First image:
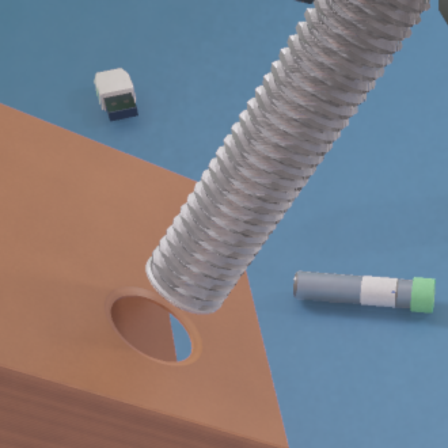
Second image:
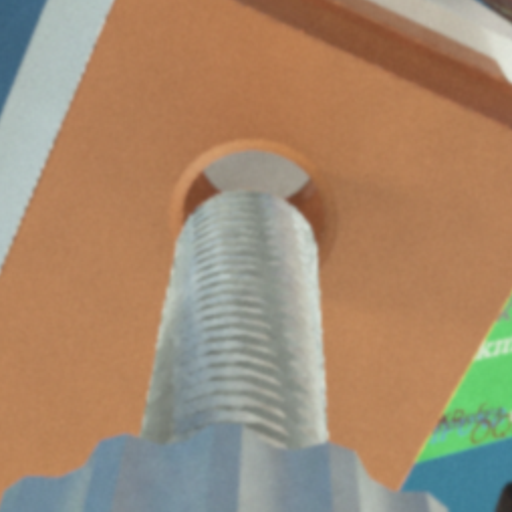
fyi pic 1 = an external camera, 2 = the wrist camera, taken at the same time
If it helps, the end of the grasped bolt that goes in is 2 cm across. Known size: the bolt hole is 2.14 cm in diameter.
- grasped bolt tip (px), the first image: (182, 285)
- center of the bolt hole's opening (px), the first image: (154, 325)
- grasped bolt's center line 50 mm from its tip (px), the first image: (297, 113)
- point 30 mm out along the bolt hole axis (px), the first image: (218, 230)
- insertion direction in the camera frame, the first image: [-0.53, 0.67, 0.52]
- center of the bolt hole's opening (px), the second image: (252, 220)
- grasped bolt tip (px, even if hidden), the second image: (246, 252)
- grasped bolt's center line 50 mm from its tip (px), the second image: (236, 416)
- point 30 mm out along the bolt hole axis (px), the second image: (247, 298)
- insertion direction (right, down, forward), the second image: [0.03, -0.38, 0.92]
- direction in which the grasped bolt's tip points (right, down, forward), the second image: [0.02, -0.38, 0.92]
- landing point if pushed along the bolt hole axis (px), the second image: (248, 221)
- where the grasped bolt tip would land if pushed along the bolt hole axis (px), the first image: (156, 325)
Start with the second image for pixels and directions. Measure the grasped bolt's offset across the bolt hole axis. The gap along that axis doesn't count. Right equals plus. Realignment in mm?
0.6 mm
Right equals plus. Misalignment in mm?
-0.6 mm
